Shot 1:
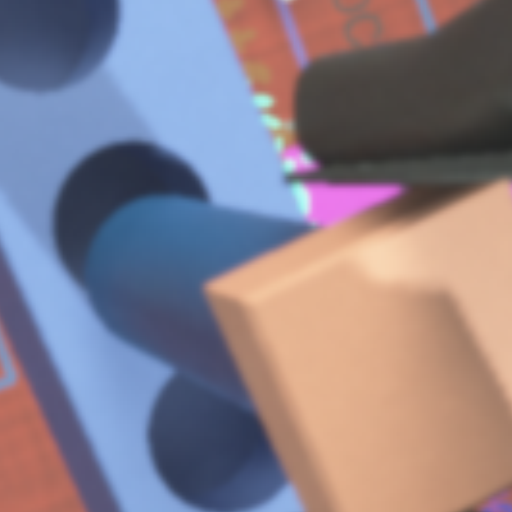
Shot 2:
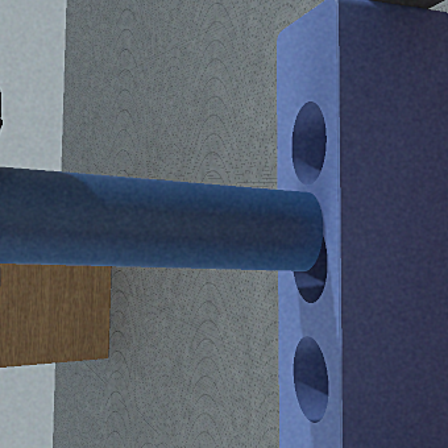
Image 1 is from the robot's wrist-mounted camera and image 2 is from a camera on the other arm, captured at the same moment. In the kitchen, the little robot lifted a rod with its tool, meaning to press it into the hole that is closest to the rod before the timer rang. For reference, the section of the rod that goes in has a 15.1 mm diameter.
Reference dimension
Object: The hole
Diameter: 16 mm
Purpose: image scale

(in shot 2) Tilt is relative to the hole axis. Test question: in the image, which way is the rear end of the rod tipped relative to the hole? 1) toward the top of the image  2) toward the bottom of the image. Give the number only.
1
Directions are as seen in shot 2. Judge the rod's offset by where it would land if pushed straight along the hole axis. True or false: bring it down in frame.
True
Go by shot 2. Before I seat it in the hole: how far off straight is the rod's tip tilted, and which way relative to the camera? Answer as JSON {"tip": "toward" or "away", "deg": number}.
{"tip": "away", "deg": 1.7}
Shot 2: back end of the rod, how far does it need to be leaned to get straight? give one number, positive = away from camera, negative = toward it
+1.7°
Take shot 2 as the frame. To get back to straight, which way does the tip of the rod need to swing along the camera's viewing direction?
Toward the camera
